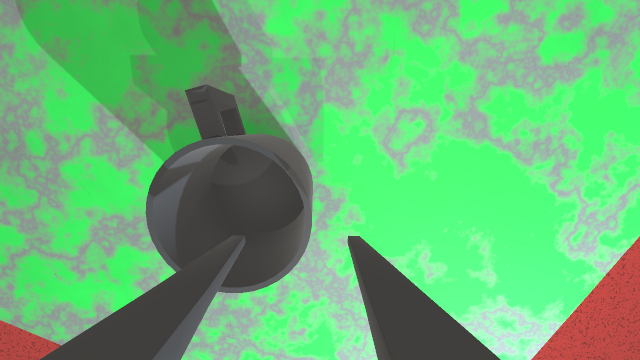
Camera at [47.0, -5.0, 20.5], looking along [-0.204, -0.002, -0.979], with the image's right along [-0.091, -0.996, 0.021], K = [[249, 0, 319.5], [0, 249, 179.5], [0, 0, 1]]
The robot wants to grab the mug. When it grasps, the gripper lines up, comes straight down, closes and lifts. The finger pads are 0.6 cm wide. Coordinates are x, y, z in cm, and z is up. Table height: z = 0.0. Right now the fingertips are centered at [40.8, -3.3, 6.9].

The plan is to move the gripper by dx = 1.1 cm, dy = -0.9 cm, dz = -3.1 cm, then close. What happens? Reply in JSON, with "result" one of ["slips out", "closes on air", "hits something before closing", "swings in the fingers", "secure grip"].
{"result": "secure grip"}
